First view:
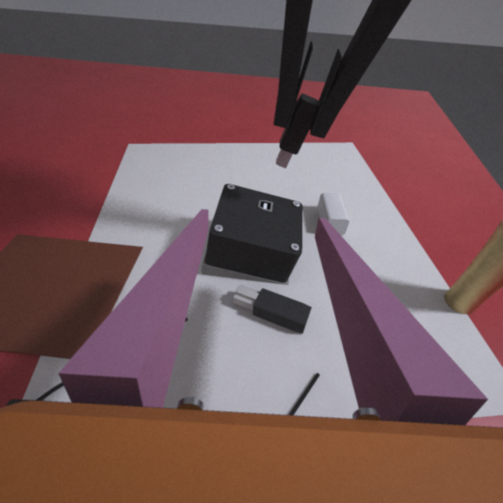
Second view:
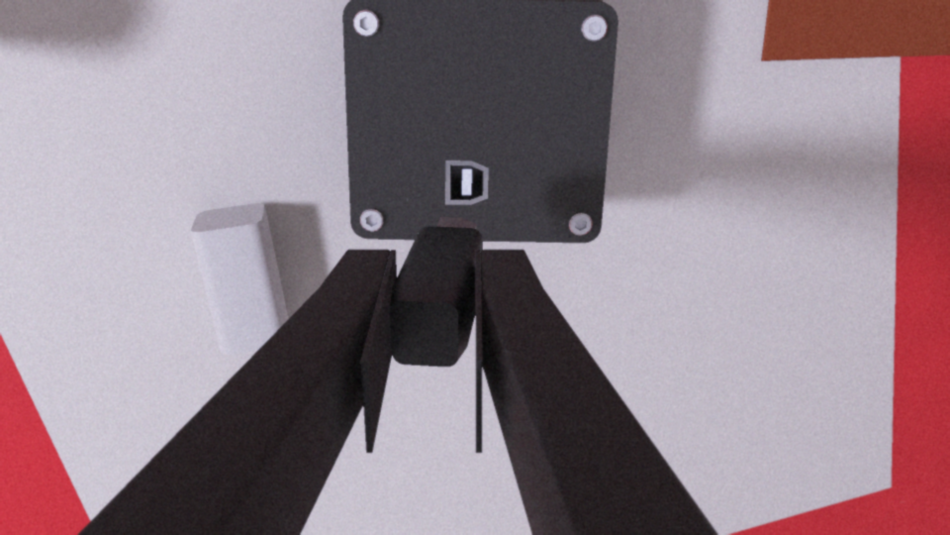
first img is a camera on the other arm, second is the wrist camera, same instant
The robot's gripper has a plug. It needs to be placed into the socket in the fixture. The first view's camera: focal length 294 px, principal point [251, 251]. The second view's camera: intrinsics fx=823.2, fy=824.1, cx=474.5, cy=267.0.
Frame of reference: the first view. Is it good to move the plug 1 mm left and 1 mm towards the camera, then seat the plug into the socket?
No. Tilt the plug's back end 6° left and 3° towards the camera, pivoting on its leading end. Then make that move, and push it straight in.
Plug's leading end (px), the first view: [280, 163]
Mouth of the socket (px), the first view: [265, 205]
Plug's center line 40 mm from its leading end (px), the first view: [308, 103]
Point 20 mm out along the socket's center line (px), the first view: [272, 183]
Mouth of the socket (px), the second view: [466, 182]
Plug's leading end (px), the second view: [458, 235]
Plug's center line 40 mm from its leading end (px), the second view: [426, 328]
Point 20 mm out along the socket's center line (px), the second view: [465, 208]
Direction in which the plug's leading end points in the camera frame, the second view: [0.11, -0.41, 0.91]
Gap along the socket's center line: 35 mm
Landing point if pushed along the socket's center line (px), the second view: [461, 187]
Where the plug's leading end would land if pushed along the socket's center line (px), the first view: [267, 204]
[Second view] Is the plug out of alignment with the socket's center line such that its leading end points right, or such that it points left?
Right
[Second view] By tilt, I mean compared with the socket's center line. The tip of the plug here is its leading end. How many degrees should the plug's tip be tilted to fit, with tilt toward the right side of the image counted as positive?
-6°
